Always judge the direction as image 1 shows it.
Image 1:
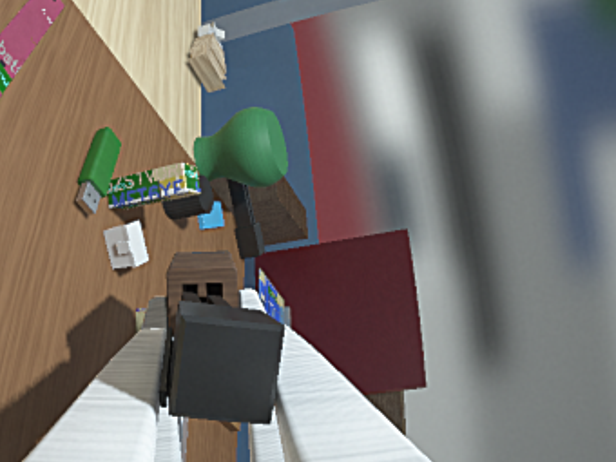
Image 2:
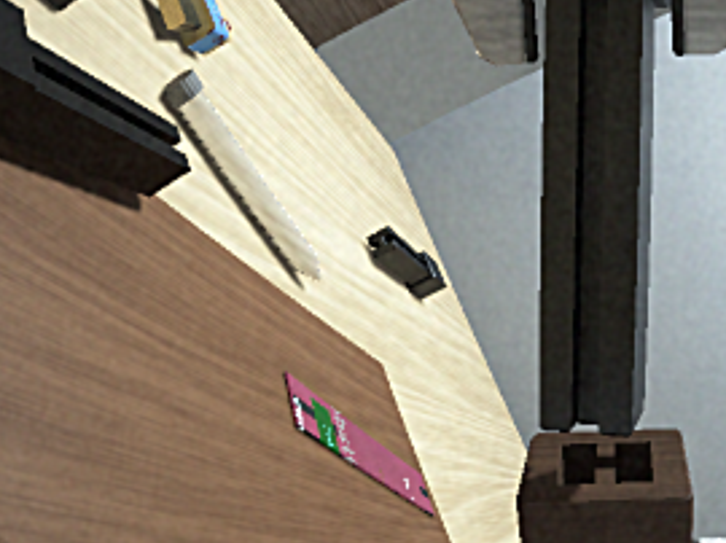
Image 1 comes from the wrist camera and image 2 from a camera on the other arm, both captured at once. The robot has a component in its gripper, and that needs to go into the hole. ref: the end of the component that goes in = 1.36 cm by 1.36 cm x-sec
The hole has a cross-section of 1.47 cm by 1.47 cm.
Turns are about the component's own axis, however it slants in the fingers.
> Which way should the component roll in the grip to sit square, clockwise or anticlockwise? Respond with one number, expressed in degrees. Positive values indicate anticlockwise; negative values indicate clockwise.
9
